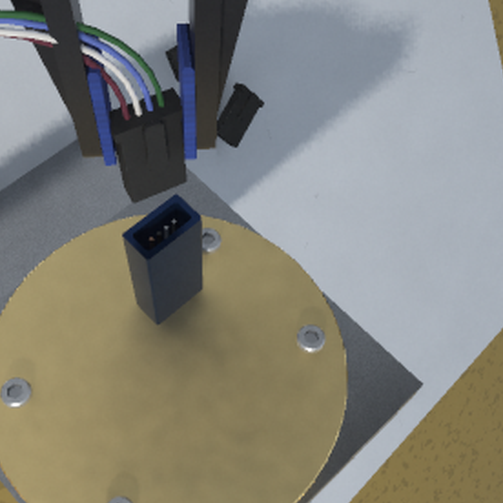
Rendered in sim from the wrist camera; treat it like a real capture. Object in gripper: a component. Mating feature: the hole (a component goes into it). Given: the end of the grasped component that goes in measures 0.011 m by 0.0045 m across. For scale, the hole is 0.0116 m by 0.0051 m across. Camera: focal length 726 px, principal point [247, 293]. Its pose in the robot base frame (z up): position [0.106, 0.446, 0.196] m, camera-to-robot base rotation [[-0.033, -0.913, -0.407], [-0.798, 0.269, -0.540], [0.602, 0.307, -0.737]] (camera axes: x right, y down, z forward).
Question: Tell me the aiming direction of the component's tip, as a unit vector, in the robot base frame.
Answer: [-0.78, -0.34, -0.53]
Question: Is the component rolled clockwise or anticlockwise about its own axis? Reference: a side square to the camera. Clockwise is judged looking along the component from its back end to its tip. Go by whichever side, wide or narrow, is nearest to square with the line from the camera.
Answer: anticlockwise
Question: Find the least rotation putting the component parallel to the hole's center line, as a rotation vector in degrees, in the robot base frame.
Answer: [1, -2, 0]
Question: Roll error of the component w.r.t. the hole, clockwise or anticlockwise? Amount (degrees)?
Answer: clockwise, 16°
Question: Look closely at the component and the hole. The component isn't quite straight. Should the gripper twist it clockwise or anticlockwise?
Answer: anticlockwise
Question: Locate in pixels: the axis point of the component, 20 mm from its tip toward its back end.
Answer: [144, 111]
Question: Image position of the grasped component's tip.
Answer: [155, 184]
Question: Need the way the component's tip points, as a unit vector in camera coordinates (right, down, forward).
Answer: [-0.02, 0.46, 0.89]
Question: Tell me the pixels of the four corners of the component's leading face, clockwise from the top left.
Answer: [123, 187], [177, 165], [187, 182], [133, 205]
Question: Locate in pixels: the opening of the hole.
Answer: [162, 226]
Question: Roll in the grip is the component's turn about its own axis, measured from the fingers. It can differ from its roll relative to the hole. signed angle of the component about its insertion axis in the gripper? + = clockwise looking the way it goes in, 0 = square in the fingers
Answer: -21°
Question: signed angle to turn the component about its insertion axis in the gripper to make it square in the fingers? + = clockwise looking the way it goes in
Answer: +21°
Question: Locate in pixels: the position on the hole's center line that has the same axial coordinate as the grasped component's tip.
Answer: [159, 196]
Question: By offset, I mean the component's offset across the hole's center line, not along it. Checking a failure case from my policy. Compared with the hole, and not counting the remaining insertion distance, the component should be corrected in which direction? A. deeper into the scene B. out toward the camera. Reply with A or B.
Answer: B
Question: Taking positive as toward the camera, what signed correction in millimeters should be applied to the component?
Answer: +2.6 mm
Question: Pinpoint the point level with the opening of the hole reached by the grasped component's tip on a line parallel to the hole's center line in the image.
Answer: [159, 215]
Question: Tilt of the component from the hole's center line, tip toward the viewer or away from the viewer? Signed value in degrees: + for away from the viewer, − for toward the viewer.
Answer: -2
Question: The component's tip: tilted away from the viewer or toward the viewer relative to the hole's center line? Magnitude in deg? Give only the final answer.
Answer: toward, 2°
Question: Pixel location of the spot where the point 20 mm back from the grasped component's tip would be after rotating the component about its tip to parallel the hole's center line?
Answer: [147, 113]
